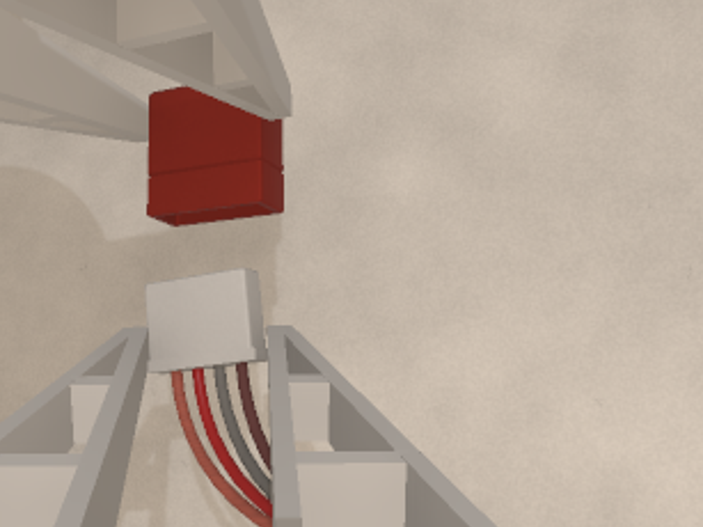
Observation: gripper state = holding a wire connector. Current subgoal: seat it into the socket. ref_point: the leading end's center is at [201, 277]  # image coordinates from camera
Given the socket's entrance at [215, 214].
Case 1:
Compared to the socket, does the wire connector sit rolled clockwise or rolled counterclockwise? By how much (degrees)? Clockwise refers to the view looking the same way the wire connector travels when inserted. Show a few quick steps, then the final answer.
Across its leading end, its midline runs from [152, 285] to [251, 269]
Matched to the socket, that would run from [153, 285] to [251, 268]
So it's rolled about 1° clockwise
Answer: 1° clockwise
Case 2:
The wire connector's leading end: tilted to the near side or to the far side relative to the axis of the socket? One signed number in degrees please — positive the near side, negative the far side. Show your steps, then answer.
If it were straight, the wire connector would be seen about 80° from end-on
It's seen about 81° from end-on
Its back end leans 81 - 80 = 1° to the far side, so its leading end points to the near side
Answer: 1
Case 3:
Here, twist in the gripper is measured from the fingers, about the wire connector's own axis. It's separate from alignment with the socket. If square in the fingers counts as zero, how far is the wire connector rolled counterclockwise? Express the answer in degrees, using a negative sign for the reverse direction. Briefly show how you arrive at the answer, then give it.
Across its leading end, its midline runs from [152, 285] to [251, 269]
Square in the fingers, that would run from [145, 282] to [256, 272]
So it's rolled about 24° counterclockwise
Answer: 24
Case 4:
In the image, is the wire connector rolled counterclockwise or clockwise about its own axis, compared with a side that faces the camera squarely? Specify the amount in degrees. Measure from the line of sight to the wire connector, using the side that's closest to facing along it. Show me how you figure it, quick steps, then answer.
Across its leading end, its midline runs from [152, 285] to [251, 269]
Square to the camera, that would run from [144, 282] to [256, 272]
So it's rolled about 27° counterclockwise
Answer: 27° counterclockwise
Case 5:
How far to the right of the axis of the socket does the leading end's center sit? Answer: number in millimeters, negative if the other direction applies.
-2.5
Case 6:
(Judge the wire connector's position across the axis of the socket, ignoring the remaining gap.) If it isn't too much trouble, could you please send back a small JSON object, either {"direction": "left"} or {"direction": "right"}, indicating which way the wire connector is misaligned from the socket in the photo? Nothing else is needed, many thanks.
{"direction": "left"}
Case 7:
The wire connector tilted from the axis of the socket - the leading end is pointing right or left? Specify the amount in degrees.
5° left
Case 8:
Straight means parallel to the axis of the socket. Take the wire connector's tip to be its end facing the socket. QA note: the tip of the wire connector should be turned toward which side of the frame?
Right
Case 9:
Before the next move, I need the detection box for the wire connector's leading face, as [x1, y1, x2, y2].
[143, 266, 259, 287]
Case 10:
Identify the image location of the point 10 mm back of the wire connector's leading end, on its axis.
[205, 334]
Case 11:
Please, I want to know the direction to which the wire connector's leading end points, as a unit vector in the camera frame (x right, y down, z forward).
[-0.09, -0.96, 0.25]
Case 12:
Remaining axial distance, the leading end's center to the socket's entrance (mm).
11.2 mm
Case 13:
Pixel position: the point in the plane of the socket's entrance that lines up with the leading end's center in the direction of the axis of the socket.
[201, 215]
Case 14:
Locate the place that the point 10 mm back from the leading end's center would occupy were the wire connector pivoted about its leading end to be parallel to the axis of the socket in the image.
[200, 334]
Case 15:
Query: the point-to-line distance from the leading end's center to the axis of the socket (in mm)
2.6
